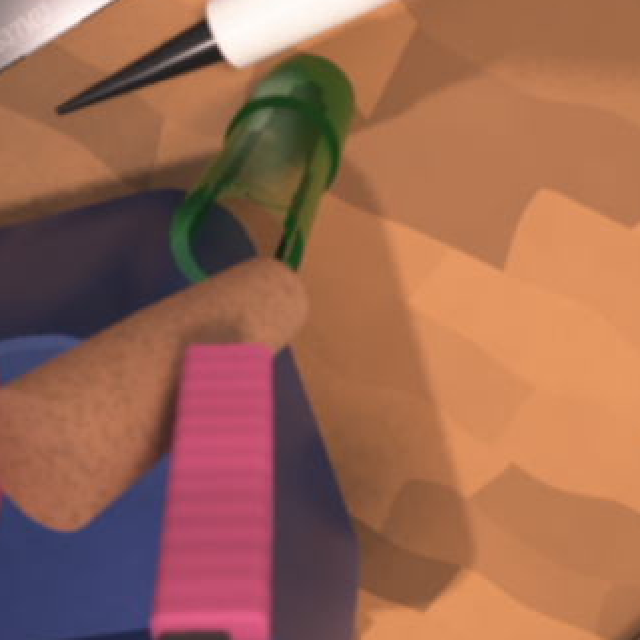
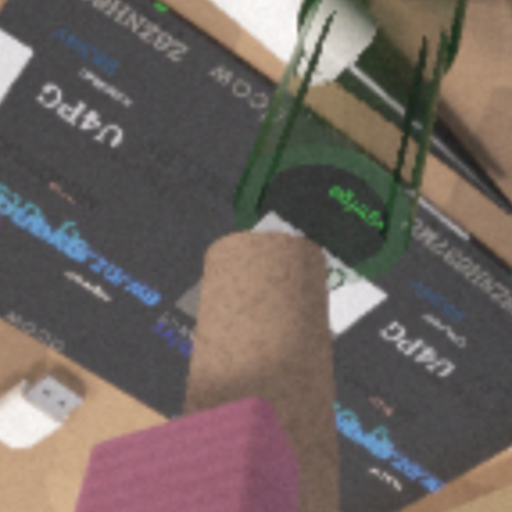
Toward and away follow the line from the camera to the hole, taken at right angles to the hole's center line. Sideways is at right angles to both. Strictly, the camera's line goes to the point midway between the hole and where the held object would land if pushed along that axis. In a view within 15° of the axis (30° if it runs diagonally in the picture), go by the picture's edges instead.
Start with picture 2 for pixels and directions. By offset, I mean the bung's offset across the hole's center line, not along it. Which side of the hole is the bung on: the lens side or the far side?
the lens side

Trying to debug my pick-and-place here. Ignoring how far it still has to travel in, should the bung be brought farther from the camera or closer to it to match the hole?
Farther

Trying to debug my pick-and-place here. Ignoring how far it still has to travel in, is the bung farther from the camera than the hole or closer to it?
Closer

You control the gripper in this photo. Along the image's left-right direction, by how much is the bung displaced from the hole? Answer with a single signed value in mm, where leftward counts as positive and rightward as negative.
+4.5 mm

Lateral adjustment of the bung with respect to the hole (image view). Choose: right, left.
Right

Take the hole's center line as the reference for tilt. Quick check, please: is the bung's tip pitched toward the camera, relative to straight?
Yes

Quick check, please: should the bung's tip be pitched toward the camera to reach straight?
No

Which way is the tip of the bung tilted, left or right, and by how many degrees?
Left, 13 degrees

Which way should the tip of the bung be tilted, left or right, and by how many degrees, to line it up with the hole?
Right, 13 degrees
